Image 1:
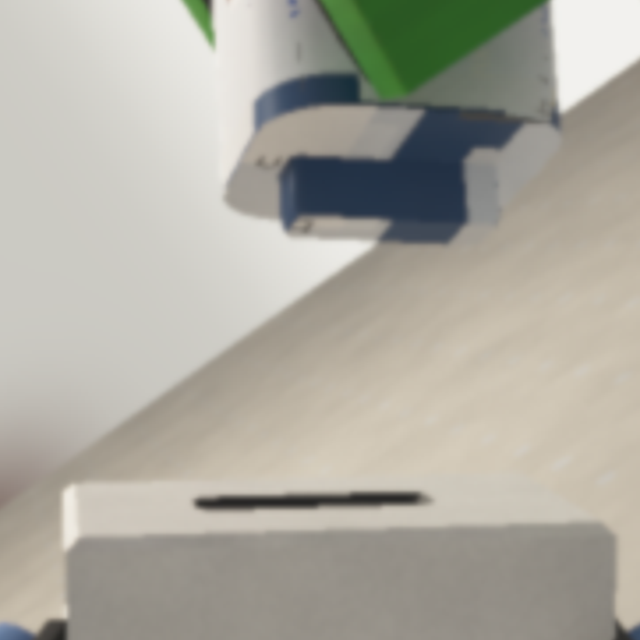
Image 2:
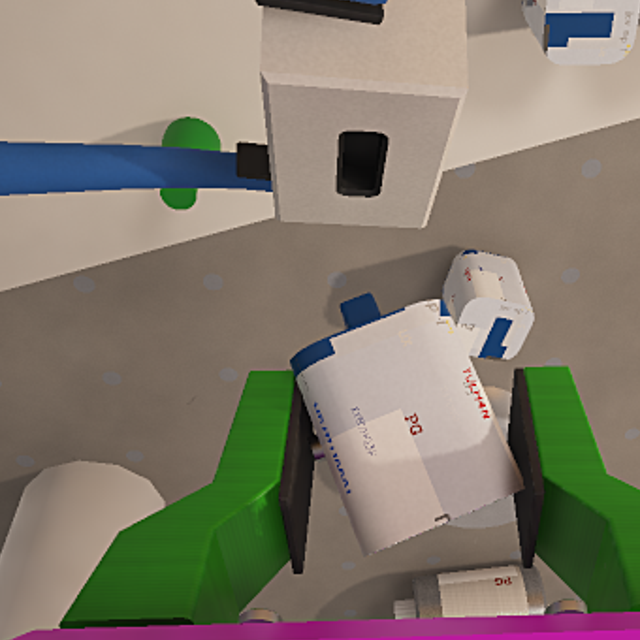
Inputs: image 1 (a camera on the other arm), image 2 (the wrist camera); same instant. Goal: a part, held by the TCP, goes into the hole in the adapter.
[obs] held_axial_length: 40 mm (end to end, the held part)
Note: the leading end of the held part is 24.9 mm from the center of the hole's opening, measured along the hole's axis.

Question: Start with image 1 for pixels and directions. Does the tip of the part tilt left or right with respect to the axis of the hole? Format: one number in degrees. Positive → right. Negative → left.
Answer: 3

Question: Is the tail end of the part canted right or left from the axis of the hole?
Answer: Left

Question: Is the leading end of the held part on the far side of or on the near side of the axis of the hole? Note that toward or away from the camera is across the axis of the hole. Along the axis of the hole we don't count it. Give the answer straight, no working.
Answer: Far side

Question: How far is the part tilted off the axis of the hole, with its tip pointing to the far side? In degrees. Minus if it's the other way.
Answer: -21

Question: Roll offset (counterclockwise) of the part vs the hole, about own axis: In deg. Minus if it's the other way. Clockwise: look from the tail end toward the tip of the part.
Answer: 7
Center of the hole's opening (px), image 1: (312, 500)
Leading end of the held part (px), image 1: (391, 231)
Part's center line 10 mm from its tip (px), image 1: (385, 130)
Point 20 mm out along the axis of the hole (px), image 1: (311, 285)
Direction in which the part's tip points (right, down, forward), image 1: [0.04, 0.97, -0.23]
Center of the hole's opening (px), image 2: (360, 166)
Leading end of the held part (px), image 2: (358, 313)
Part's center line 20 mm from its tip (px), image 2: (400, 417)
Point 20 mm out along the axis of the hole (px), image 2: (360, 272)
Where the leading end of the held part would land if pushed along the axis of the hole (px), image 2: (359, 186)
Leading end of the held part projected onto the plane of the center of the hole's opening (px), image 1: (390, 498)
